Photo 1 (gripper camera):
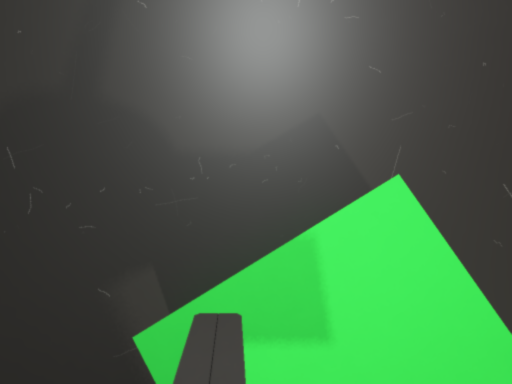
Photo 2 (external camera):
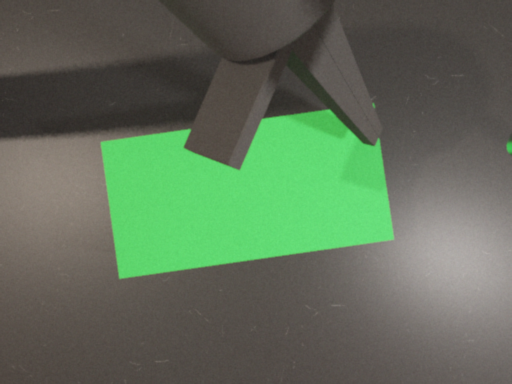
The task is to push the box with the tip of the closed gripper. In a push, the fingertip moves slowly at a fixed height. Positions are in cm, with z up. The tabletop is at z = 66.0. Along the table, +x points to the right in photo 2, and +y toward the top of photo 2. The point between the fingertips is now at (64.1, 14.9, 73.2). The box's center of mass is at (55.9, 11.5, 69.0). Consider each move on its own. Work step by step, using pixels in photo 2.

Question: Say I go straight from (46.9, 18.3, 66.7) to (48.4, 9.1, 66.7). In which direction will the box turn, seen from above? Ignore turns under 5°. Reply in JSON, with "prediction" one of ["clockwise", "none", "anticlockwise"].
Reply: Center of mass: (248, 191)
Path: (145, 112) to (161, 219)
Looking along the push, its line passes 7.8 cm right of the center of mass.
Pushing on the right turns it counterclockwise.
Answer: {"prediction": "anticlockwise"}

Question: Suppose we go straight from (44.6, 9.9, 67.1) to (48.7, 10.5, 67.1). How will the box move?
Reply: Center of mass: (248, 191)
Path: (115, 210) to (164, 203)
The line of the push goes through the center of mass.
That leaves almost no lever to turn it.
Answer: It slides along with almost no turn.

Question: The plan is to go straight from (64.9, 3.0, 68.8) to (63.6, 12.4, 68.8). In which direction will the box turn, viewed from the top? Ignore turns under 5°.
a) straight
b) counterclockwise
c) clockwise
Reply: Center of mass: (248, 191)
Path: (362, 298) to (344, 179)
Looking along the push, its line passes 7.7 cm right of the center of mass.
Pushing on the right turns it counterclockwise.
Answer: b

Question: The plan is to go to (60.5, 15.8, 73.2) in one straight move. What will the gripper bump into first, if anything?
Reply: Path of the gripper's tip: (373, 137) to (317, 122)
Height above the table: 7.2 cm to 7.2 cm
Nothing is in the way.
Answer: Nothing

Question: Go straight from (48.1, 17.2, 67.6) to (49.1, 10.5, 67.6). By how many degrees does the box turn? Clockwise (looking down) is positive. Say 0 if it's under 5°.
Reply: Center of mass: (248, 191)
Path: (155, 122) to (166, 202)
Looking along the push, its line passes 6.9 cm right of the center of mass.
Pushing on the right turns it counterclockwise.
Answer: -22

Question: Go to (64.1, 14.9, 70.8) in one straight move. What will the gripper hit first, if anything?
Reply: Path of the gripper's tip: (373, 137) to (360, 143)
Height above the table: 7.2 cm to 4.8 cm
After 1.2 cm, a finger hits the box at (359, 146).
Answer: The box

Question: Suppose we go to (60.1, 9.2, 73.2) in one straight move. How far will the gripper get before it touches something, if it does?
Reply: Path of the gripper's tip: (373, 137) to (311, 225)
Height above the table: 7.2 cm to 7.2 cm
Nothing is in the way.
Answer: All the way

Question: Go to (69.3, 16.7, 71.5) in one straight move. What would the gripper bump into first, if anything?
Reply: Path of the gripper's tip: (373, 137) to (438, 116)
Height above the table: 7.2 cm to 5.5 cm
Nothing is in the way.
Answer: Nothing
